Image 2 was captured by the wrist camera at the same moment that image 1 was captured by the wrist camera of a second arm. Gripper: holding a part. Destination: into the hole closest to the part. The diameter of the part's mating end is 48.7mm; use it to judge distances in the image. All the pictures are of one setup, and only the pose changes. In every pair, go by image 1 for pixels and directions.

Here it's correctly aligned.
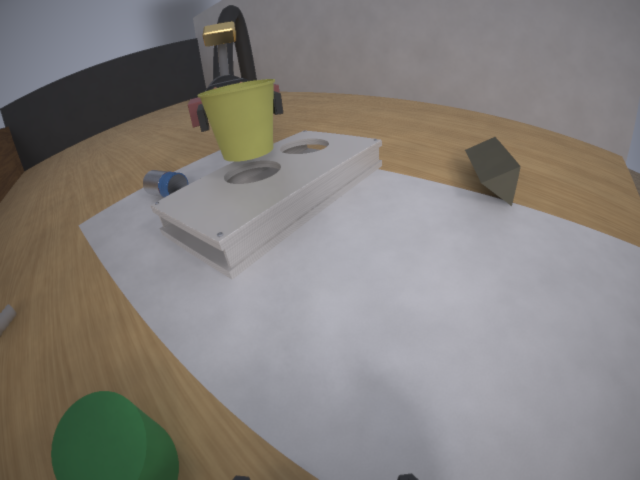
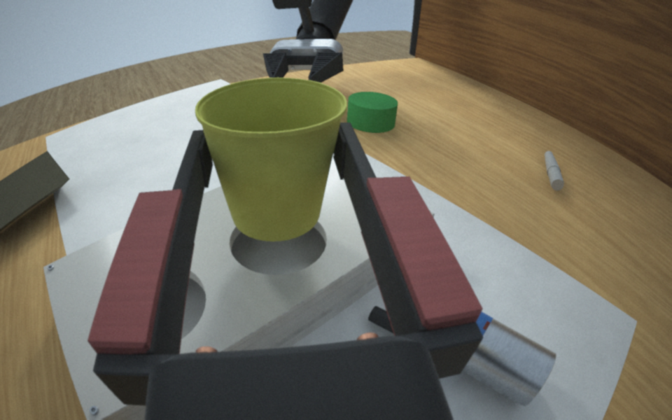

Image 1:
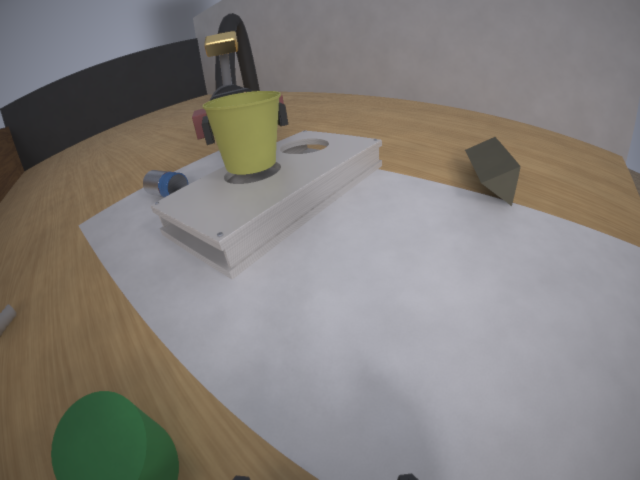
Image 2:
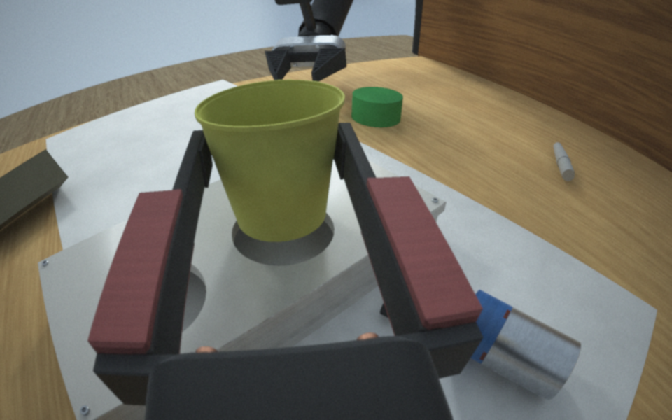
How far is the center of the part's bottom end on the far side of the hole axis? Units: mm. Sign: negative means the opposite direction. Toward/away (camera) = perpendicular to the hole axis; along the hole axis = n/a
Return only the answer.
-2.5
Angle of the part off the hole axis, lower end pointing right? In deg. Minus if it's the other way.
-2
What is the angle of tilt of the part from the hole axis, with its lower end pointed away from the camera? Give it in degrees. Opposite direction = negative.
2
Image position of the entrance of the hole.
[252, 171]
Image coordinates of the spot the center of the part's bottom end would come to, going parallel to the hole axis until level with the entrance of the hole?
[252, 172]

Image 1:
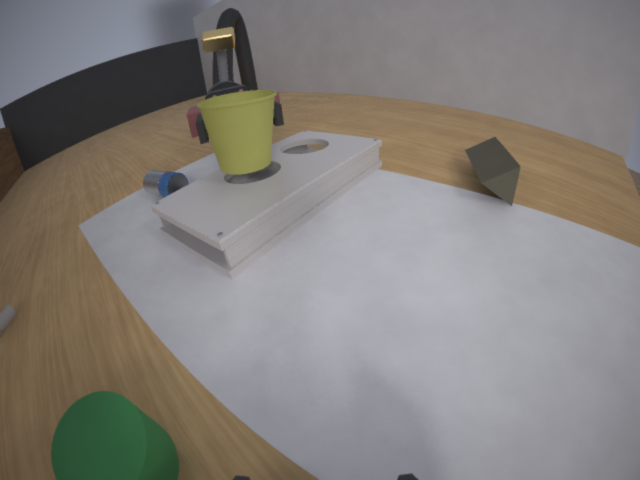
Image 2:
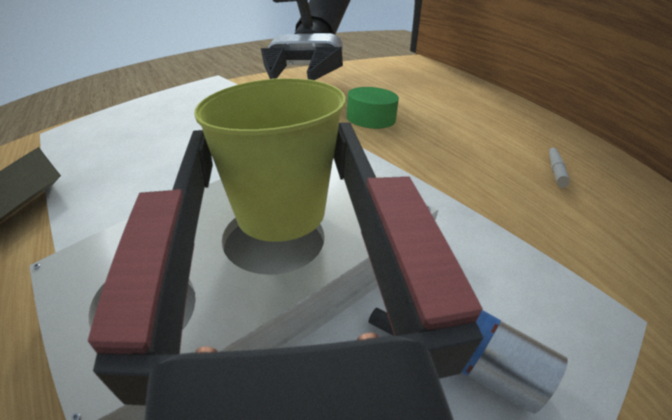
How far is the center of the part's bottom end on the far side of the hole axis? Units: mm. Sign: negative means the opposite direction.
-6.9
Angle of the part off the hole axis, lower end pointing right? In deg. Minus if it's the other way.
-3
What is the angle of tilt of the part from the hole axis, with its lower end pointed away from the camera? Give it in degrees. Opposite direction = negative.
2
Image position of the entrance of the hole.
[252, 171]
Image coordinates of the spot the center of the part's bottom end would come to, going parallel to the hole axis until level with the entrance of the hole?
[247, 174]

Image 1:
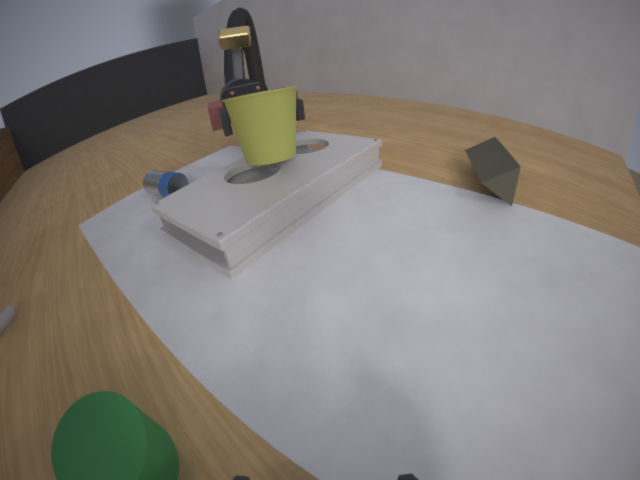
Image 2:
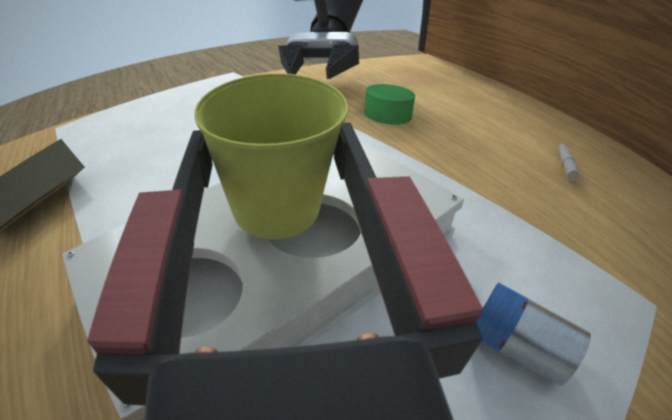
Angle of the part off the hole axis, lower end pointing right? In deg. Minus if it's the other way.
1
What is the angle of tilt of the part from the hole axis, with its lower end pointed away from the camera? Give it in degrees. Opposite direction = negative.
-6
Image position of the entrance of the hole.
[252, 171]
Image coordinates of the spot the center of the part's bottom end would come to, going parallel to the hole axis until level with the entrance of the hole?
[272, 167]

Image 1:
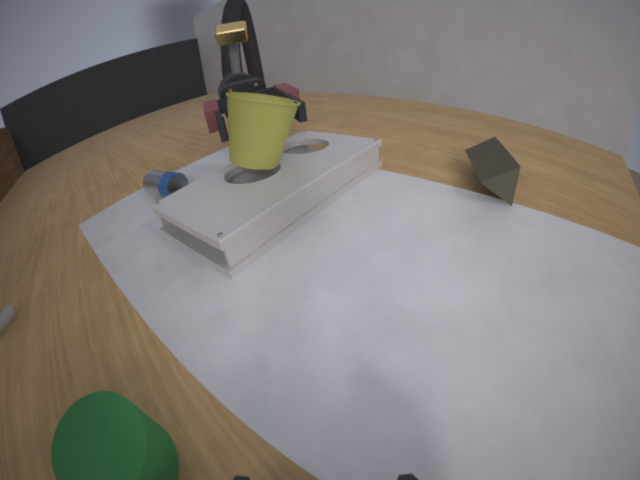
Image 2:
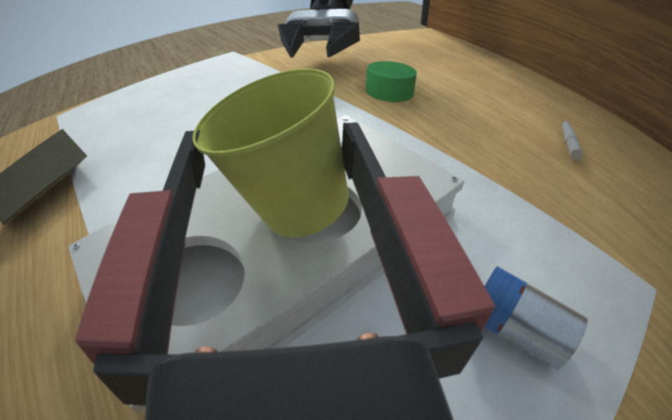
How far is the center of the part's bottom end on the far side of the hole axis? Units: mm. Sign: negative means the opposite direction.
5.9
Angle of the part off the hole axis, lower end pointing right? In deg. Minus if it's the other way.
-18
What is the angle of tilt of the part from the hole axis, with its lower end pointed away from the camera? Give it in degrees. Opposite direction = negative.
-1
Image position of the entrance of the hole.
[252, 171]
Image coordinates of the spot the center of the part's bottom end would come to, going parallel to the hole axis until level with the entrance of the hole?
[255, 168]
